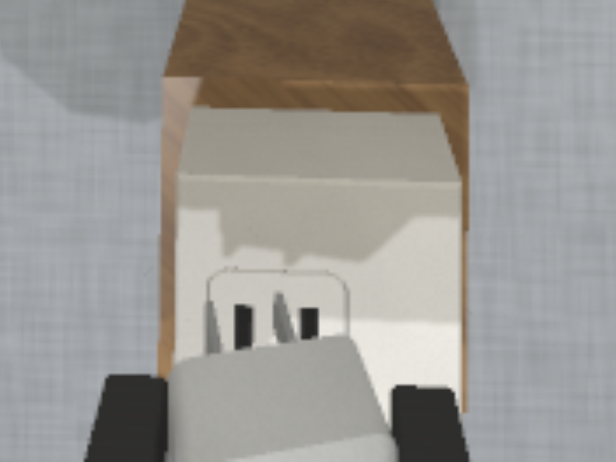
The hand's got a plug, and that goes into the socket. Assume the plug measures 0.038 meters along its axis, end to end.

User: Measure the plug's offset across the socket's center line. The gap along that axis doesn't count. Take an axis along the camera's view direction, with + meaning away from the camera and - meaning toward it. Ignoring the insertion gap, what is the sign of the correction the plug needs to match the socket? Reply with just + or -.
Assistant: +
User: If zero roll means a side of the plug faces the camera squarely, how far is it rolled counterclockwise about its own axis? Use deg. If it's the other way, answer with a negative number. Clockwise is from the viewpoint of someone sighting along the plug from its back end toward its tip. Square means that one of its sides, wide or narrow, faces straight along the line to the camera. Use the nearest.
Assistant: -14.3
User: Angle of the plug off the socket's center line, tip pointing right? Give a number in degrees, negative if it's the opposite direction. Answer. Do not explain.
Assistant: -13.4
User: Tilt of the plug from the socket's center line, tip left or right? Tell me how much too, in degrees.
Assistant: 13.4° left
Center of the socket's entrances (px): x=276, y=329
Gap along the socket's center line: 10.9 mm
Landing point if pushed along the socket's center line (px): x=245, y=269
